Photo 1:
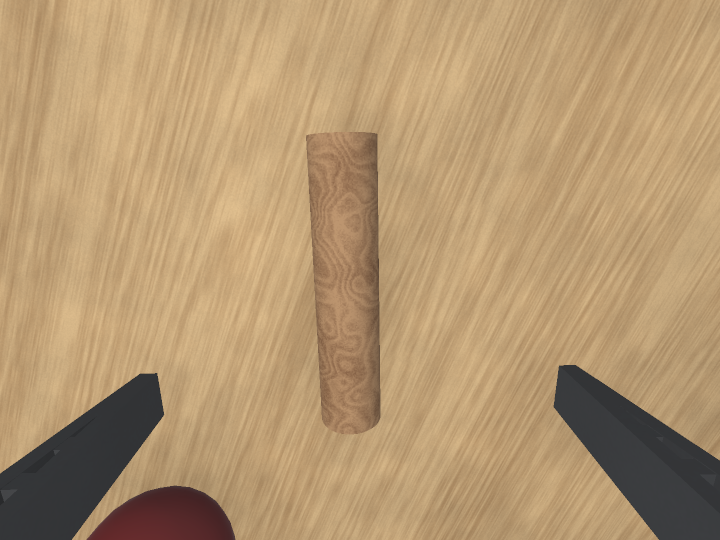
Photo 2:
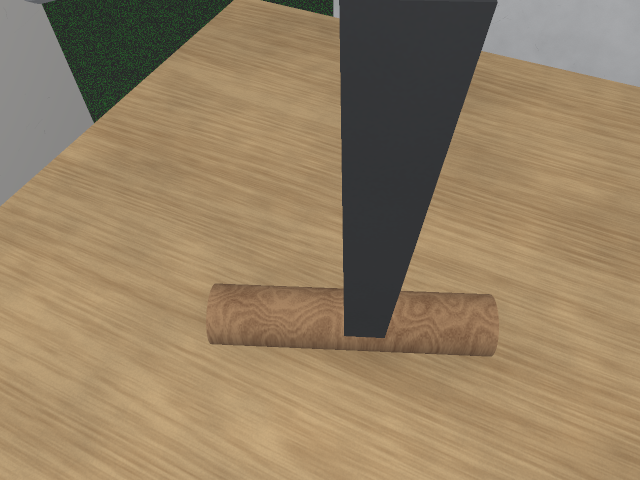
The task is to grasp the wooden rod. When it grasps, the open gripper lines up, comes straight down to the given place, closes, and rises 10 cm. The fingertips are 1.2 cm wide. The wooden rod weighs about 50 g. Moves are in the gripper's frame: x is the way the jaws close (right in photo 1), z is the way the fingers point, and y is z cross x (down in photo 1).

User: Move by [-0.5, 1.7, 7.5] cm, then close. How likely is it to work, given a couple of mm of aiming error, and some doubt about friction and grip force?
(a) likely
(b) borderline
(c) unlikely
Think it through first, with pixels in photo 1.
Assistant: Open fingertips: [235, 334] and [457, 330]
Their height above the table: 1.7 cm
Way in: clear.
The fingers overlap it by 1.2 cm from their tips.
Width at the pads: 2.7 cm
Once gripped, the pads press on it about 5° from head-on.
Weight: about 50 g
Center of mass: [346, 288], 2.0 cm horizontally from the middle of where it's gripped
The pads can hold that.
Answer: a
